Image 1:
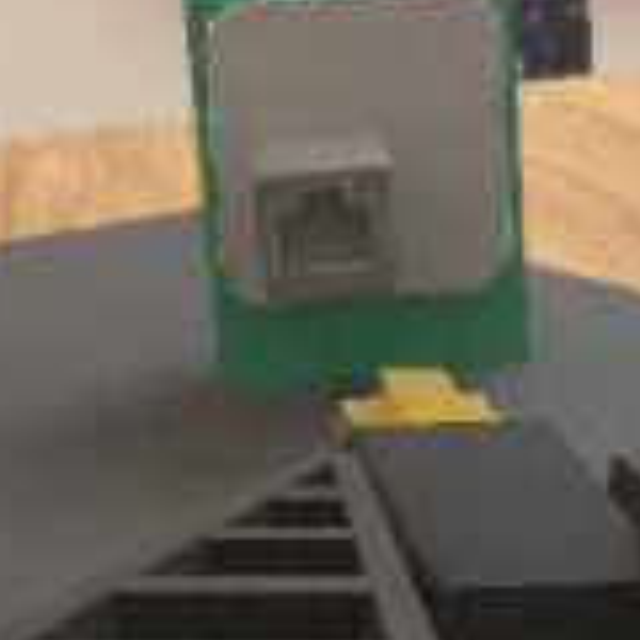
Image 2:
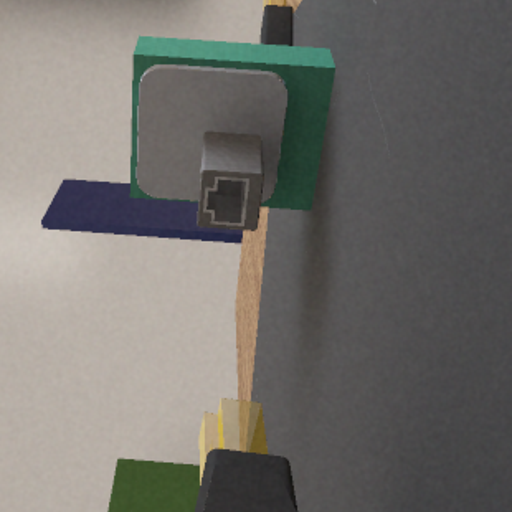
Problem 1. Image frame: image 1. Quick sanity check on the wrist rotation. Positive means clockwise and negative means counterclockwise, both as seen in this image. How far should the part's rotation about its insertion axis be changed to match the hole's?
-5°
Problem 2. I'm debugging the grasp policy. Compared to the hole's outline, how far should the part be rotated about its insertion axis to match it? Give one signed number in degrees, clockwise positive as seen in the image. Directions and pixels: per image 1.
-5°
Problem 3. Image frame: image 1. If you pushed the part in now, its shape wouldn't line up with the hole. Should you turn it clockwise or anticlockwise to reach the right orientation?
Turn it anticlockwise.
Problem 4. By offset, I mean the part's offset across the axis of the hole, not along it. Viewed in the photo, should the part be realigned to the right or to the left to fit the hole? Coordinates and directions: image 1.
Left
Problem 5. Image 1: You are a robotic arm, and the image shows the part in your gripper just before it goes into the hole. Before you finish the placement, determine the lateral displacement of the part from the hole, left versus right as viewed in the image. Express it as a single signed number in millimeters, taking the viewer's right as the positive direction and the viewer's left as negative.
+3.3 mm
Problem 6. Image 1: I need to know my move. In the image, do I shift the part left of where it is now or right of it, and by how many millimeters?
Left of it, 3.3 mm
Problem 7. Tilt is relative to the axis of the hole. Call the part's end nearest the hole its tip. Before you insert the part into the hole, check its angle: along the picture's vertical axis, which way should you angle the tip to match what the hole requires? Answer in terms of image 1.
Down
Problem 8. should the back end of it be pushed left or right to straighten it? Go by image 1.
left
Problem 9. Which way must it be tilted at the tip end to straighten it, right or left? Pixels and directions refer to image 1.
right
